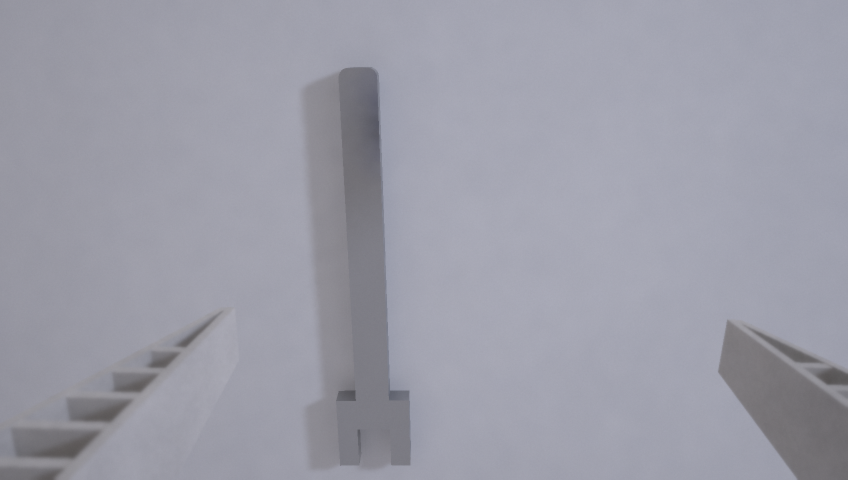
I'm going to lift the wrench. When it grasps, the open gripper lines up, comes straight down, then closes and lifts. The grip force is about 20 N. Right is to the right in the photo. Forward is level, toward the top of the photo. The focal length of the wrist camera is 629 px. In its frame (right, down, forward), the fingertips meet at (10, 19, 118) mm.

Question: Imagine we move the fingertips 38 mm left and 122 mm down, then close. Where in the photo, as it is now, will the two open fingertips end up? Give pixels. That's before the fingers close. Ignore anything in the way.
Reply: (232, 190) and (475, 196)

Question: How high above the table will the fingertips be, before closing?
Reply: 13 mm

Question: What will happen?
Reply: The fingers miss it, and close on air.
